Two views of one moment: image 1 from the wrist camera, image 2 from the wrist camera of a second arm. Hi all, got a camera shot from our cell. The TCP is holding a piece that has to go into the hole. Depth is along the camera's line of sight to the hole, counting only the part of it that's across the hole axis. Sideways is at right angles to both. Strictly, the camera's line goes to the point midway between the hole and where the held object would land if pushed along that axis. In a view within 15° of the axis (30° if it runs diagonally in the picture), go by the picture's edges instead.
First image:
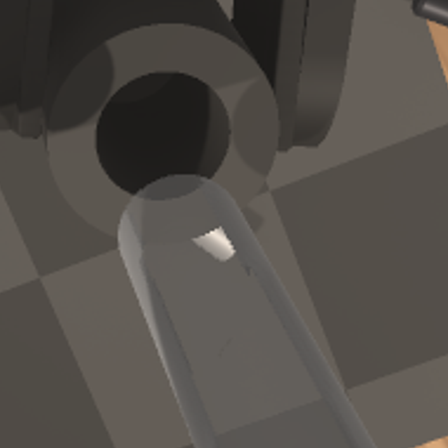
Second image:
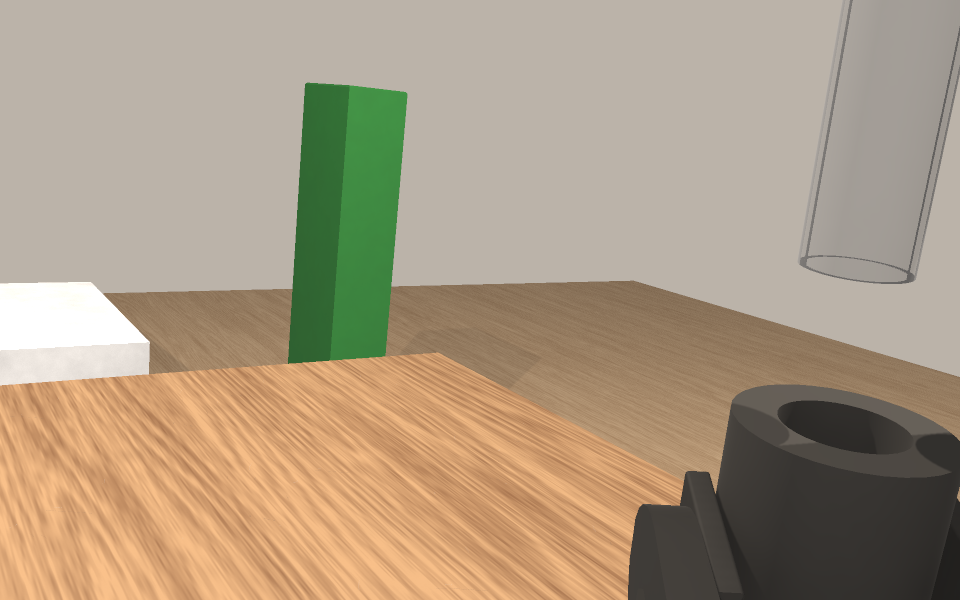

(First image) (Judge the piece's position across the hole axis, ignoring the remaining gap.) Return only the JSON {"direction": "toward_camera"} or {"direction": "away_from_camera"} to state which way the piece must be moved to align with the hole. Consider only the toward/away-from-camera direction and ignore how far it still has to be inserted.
{"direction": "toward_camera"}
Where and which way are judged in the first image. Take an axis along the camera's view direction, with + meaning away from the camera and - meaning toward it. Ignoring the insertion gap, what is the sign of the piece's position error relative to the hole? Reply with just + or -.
+
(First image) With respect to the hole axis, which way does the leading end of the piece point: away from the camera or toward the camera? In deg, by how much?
0°
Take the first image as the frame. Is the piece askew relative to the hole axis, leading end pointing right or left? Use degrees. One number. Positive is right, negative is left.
-1
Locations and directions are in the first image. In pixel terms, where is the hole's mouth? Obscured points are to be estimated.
(162, 136)
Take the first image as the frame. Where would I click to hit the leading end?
(180, 233)
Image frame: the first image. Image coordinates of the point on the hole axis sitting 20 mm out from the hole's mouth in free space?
(196, 213)
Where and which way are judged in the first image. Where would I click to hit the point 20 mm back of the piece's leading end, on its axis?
(223, 324)
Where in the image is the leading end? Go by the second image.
(855, 268)
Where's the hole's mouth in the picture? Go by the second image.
(843, 425)
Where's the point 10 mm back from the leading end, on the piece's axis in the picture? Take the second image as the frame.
(877, 157)
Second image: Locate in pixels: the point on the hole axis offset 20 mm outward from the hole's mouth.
(890, 205)
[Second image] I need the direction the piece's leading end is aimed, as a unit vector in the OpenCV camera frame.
[-0.06, 0.96, 0.29]
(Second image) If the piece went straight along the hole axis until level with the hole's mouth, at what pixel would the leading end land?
(826, 408)
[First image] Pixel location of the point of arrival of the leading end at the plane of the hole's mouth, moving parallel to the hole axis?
(159, 180)
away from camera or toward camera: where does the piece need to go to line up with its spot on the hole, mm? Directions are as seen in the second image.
toward camera, 3.6 mm
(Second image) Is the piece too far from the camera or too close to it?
Too far from the camera, by 3.6 mm.
